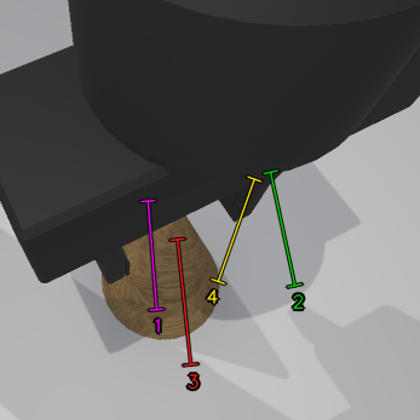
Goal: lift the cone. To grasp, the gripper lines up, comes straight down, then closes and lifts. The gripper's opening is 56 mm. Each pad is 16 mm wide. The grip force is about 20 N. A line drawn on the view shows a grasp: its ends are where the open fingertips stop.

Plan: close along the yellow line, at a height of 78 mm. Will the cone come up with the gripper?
No.
